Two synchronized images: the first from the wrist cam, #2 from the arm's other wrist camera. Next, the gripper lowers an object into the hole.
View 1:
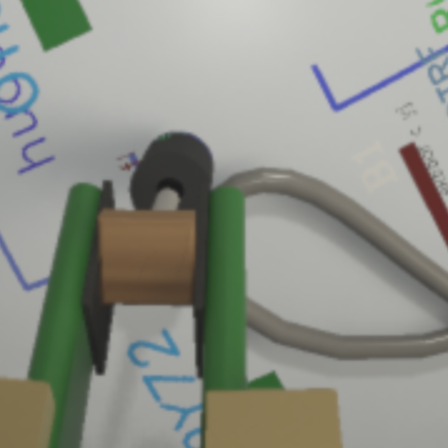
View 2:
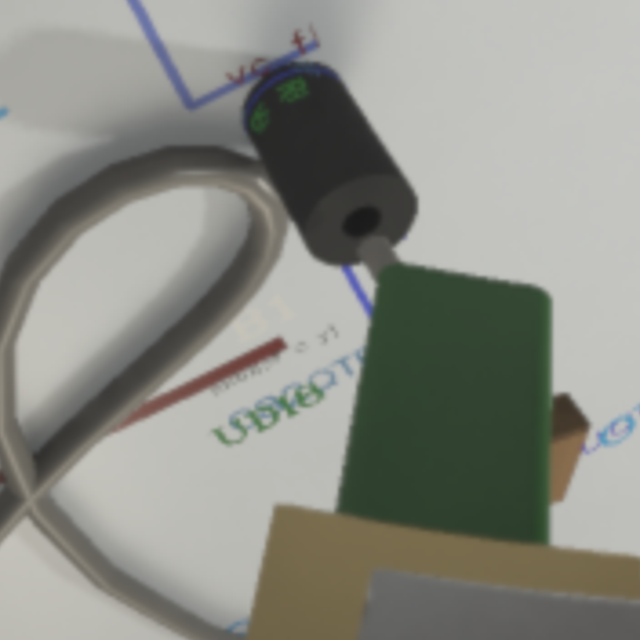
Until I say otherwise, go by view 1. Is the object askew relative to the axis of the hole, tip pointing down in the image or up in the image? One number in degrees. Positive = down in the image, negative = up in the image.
0

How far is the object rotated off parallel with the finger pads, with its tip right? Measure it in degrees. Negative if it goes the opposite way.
0
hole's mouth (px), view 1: (169, 190)
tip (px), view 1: (167, 199)
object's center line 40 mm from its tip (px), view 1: (147, 260)
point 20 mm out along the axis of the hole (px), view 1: (161, 215)
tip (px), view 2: (373, 247)
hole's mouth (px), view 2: (362, 222)
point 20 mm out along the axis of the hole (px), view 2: (424, 323)
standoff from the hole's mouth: 0.5 cm
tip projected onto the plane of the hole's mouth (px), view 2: (358, 222)
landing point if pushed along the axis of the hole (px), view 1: (169, 193)
